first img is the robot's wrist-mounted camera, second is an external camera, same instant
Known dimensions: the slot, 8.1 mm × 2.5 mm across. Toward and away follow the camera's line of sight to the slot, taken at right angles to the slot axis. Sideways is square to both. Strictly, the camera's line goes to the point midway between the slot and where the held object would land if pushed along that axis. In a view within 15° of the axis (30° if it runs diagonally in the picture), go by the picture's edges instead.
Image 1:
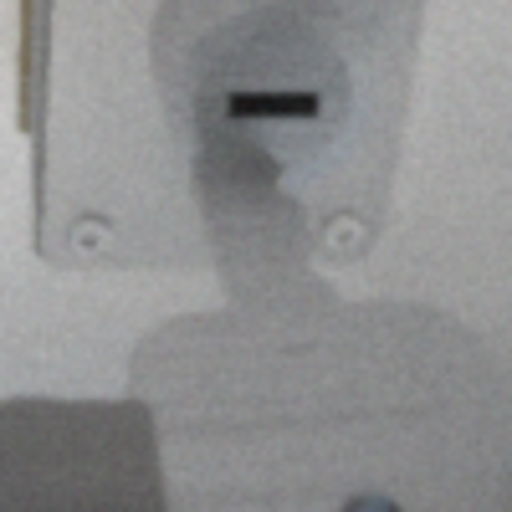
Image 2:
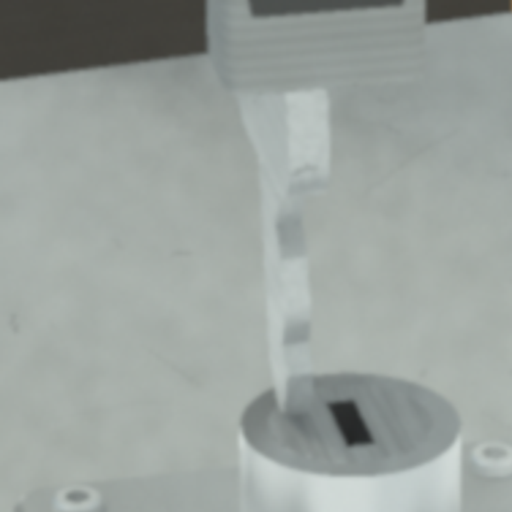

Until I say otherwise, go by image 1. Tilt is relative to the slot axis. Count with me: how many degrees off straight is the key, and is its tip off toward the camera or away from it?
3 degrees, toward the camera.
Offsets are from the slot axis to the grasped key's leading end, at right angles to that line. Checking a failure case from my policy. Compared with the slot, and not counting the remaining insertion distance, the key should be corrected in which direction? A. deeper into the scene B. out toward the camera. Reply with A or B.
B
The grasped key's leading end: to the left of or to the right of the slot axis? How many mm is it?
4.9 mm left
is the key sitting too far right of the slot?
no
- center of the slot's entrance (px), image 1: (273, 104)
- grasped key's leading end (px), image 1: (230, 149)
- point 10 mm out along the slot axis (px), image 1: (300, 163)
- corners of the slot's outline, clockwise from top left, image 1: (228, 92), (321, 91), (317, 117), (225, 118)
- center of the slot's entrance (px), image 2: (350, 423)
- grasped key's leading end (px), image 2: (293, 407)
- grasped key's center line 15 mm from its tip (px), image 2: (285, 250)
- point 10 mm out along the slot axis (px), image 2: (349, 316)
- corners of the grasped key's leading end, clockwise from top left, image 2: (277, 402), (303, 398), (309, 412), (283, 416)
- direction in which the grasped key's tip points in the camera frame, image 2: [0.06, 0.94, 0.33]
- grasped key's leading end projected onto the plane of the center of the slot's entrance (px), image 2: (293, 409)
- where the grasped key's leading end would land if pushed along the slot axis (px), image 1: (229, 147)
